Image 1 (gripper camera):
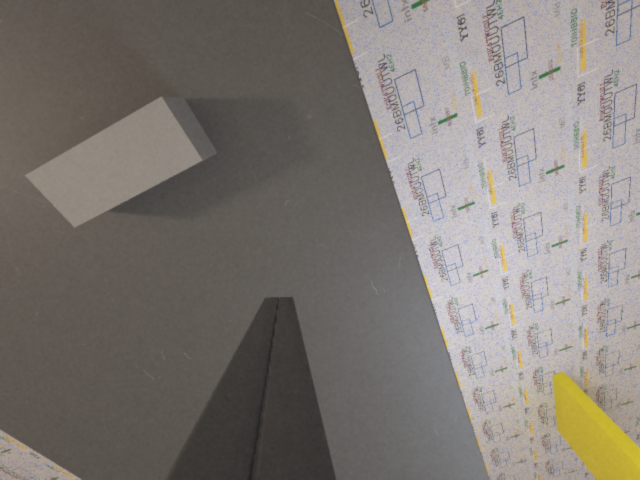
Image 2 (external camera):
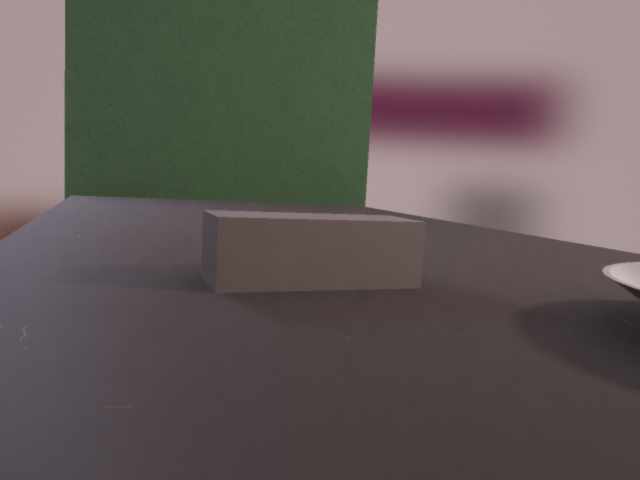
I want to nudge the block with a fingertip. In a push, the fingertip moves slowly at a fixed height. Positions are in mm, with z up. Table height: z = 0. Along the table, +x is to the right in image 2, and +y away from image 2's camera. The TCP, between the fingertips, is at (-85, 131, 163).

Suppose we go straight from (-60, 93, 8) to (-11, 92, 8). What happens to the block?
It slides along with almost no turn.
